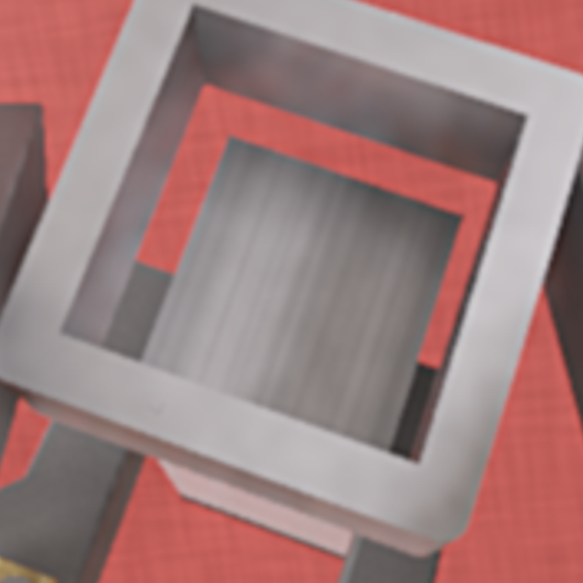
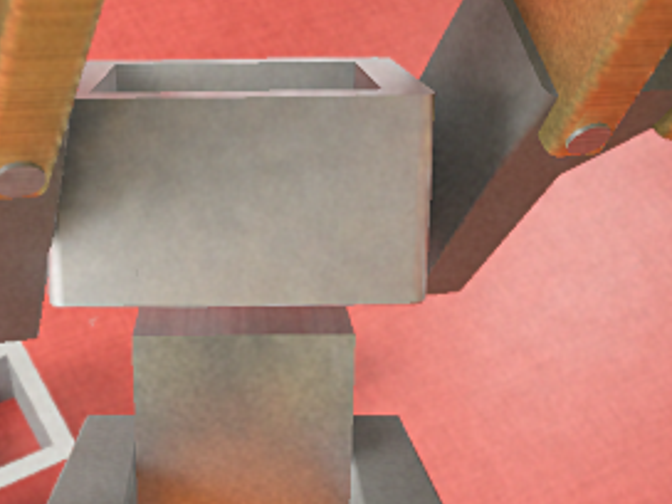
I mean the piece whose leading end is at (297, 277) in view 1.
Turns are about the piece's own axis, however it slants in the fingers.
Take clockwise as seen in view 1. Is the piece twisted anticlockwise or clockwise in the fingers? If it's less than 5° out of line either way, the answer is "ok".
Clockwise
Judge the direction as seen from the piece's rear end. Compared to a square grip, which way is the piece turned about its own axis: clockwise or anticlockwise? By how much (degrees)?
19° clockwise
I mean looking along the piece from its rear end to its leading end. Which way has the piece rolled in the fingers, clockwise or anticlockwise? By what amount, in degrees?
19° clockwise
